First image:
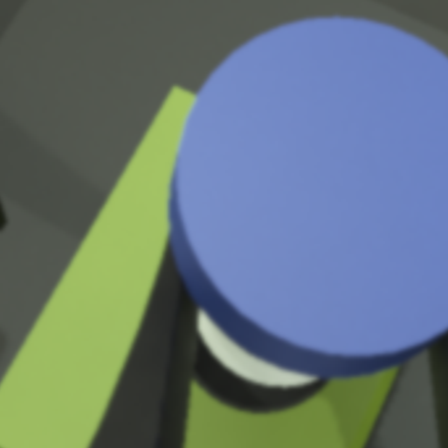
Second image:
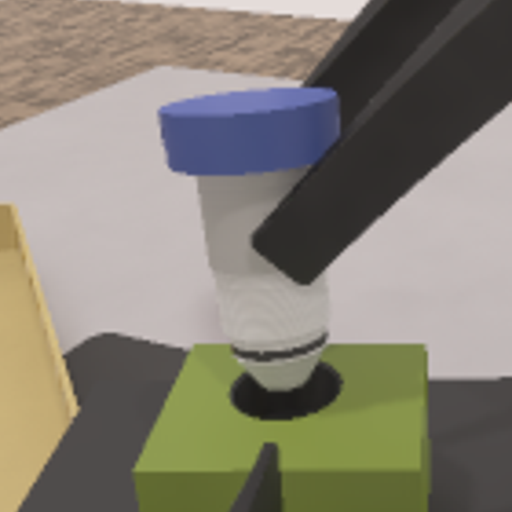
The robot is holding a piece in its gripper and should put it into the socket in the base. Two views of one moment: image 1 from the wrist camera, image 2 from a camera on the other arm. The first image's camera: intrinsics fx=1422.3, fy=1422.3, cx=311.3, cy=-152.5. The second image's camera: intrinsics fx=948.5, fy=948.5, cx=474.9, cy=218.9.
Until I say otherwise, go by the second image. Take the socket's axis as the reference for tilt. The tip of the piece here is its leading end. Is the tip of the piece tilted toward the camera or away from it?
toward
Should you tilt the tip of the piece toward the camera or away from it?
away
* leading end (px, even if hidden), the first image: [266, 316]
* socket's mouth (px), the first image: [263, 320]
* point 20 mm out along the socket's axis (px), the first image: [258, 279]
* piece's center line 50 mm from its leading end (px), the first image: [333, 202]
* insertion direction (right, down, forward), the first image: [0.00, 0.53, 0.85]
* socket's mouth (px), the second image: [286, 387]
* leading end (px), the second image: [285, 379]
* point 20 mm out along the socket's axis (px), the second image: [278, 303]
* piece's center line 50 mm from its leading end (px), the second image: [255, 144]
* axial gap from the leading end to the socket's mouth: 1.6 mm
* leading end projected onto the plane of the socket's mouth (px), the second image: [285, 386]
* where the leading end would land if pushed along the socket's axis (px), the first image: [266, 319]
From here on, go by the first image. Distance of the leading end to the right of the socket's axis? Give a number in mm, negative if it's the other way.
0.4
